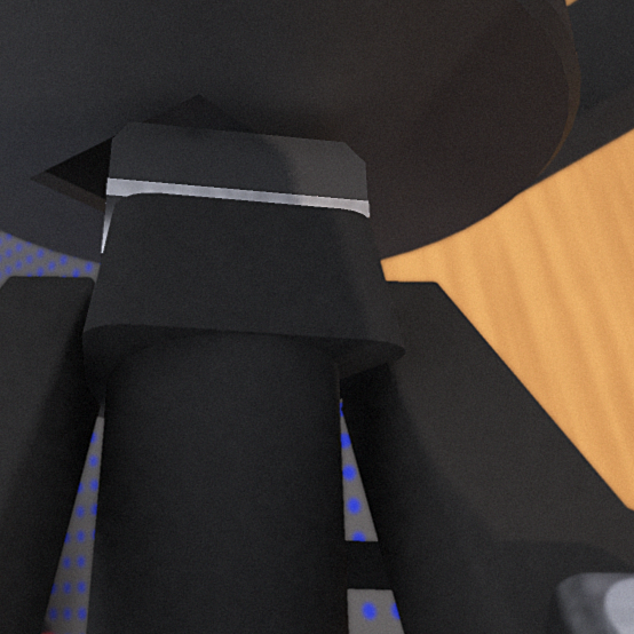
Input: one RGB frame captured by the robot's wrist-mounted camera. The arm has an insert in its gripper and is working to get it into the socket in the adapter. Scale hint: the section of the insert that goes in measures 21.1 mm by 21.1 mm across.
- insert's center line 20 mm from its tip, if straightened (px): (217, 388)
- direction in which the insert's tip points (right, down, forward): [0.03, -0.92, 0.40]
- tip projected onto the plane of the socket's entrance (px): (223, 165)
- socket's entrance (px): (191, 187)
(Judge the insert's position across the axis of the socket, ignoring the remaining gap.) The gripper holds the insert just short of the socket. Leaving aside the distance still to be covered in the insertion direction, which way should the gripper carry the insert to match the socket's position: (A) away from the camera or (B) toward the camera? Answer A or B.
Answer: A
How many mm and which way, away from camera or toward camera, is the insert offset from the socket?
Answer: 5 mm toward the camera.
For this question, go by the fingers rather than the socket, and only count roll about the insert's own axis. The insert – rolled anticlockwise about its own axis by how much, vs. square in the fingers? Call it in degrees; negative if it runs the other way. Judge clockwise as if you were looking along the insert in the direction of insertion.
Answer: -7
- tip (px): (223, 182)
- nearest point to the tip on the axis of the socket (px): (190, 203)
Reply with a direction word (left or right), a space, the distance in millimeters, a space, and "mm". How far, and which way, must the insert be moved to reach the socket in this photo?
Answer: left 3 mm
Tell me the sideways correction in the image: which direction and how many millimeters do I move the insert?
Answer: Left, 3 mm
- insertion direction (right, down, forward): [0.03, -0.92, 0.40]
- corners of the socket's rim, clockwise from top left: (42, 179), (198, 103), (338, 195), (187, 245)
